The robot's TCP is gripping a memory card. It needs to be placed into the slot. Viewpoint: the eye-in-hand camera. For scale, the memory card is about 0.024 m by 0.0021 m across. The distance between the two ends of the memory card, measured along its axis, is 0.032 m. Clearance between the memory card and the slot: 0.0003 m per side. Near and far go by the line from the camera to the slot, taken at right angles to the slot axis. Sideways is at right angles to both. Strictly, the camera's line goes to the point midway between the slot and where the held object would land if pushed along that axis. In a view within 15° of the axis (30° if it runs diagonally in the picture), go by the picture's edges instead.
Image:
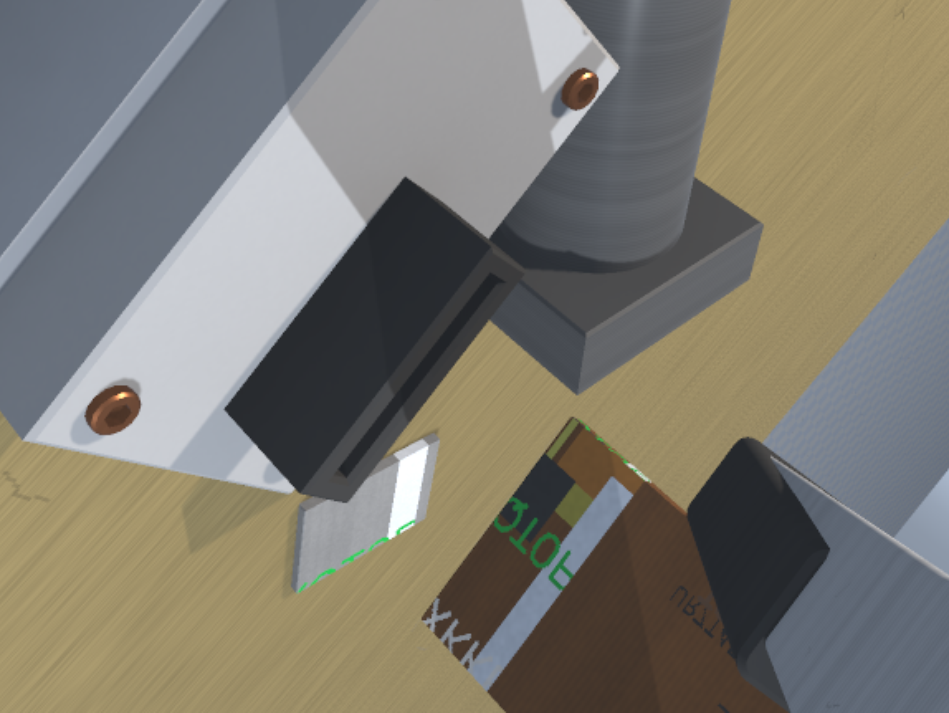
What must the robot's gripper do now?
Roll the memory card 2 deg clockwise, as seen from its back end. Move the memory card 4.0 mm toward the top of the picture and 5.0 mm toward the viewer. Then push it straight in.
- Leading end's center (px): (500, 517)
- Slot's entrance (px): (419, 380)
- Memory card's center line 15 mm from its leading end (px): (610, 626)
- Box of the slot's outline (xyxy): [334, 278, 501, 481]
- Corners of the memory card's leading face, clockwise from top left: (570, 415), (579, 418), (431, 617), (419, 617)
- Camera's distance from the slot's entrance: 12.0 cm
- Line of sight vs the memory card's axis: 66 deg
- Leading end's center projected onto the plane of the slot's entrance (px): (408, 427)
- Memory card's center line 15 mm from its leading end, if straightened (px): (610, 626)
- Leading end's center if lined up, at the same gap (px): (513, 470)
